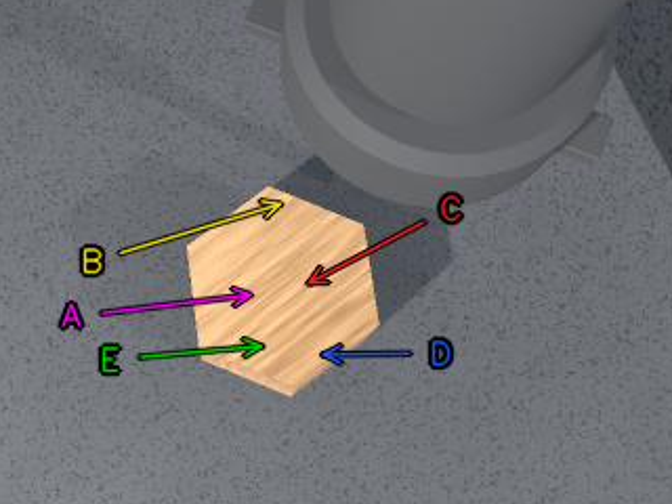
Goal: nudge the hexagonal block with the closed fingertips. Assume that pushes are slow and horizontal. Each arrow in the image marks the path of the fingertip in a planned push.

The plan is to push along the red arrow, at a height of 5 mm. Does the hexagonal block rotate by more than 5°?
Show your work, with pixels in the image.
The push goes from [423, 222] to [309, 282].
In the image, it goes mostly left.
The center of mass is at [279, 294]. Projected to the push's height, it's at [278, 300].
The push's line passes through the center of mass.
Pushing left, through the center of mass, slides it with almost no turn.
Answer: No
